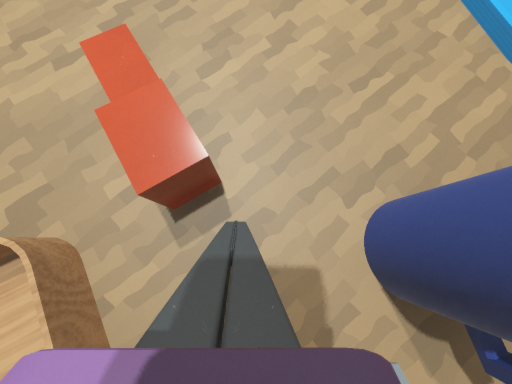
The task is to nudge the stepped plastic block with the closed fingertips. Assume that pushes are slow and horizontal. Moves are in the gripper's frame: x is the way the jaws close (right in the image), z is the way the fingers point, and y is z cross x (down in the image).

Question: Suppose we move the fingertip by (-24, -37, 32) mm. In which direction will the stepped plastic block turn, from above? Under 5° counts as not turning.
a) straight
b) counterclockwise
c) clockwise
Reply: b

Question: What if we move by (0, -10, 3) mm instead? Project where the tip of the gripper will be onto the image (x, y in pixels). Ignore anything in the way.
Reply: (236, 211)
